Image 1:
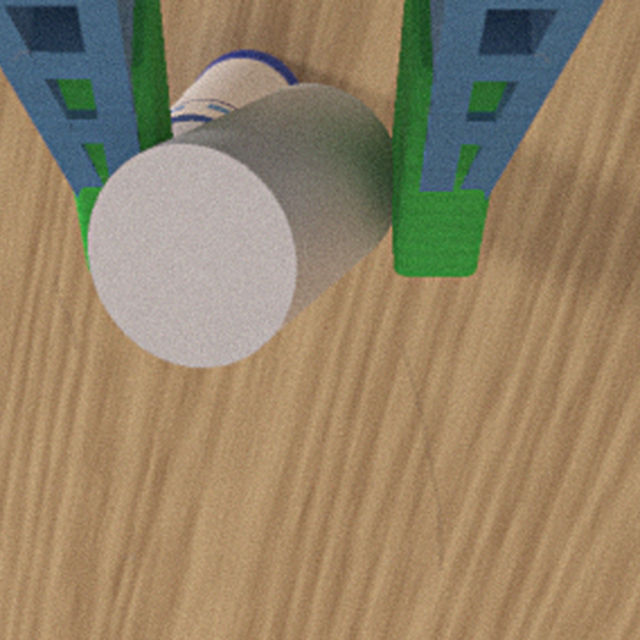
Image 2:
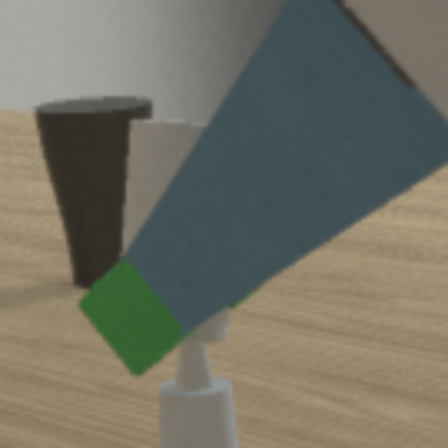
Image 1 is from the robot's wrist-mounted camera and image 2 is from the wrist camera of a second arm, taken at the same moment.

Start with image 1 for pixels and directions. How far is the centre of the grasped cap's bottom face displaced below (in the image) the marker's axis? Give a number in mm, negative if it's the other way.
-7
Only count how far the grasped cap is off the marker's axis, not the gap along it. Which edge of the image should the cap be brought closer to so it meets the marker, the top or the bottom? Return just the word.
bottom
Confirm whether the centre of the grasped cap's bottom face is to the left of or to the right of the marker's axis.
right
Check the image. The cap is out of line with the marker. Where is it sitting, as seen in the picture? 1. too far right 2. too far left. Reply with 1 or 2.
1
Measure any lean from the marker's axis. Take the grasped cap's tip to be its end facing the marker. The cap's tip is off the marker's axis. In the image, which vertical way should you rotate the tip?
Up
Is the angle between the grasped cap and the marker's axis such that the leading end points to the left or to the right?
right
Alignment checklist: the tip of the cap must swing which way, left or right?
left
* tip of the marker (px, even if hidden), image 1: (156, 232)
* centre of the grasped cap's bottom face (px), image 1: (313, 178)
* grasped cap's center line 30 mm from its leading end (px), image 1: (197, 254)
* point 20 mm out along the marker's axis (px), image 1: (109, 295)
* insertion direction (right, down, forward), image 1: [0.12, -0.50, 0.86]
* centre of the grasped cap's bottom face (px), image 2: (171, 335)
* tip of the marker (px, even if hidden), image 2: (192, 337)
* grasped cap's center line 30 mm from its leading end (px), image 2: (185, 132)
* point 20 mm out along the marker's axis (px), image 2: (184, 211)
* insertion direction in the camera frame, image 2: [0.06, 0.99, 0.11]
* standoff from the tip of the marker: 5 mm
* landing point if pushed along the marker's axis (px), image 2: (173, 366)
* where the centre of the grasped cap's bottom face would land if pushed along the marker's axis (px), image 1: (320, 166)
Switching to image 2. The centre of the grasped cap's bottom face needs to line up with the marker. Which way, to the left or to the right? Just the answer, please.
right
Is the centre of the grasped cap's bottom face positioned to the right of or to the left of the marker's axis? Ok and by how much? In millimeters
left, 3 mm
